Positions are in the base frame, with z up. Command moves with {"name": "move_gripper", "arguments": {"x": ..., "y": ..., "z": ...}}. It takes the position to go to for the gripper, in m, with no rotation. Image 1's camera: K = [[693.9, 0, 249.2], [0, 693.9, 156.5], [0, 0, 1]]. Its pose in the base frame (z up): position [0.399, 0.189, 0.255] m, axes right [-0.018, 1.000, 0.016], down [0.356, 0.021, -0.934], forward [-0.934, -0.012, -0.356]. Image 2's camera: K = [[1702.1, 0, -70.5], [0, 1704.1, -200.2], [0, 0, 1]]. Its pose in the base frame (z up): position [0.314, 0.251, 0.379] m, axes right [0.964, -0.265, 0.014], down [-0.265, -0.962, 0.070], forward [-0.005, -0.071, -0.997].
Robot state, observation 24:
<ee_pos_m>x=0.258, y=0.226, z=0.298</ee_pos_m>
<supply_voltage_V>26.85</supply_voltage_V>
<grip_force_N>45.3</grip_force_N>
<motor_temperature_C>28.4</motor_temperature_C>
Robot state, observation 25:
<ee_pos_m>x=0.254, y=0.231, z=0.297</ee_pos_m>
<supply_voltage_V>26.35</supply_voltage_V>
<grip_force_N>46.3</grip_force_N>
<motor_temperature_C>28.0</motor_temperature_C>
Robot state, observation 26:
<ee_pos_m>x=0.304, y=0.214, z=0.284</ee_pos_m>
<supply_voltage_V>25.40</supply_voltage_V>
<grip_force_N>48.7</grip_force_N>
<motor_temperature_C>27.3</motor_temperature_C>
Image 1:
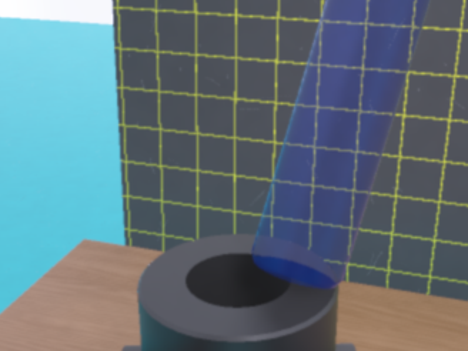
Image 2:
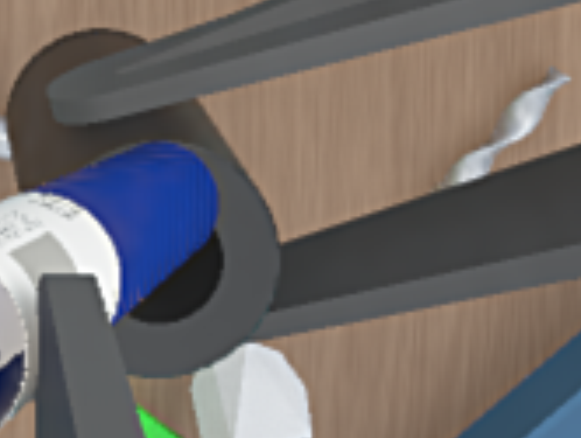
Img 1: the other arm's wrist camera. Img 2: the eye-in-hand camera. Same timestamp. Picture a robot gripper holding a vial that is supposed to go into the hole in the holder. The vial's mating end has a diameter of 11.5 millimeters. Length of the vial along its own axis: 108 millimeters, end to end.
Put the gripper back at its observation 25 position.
{"name": "move_gripper", "arguments": {"x": 0.254, "y": 0.231, "z": 0.297}}
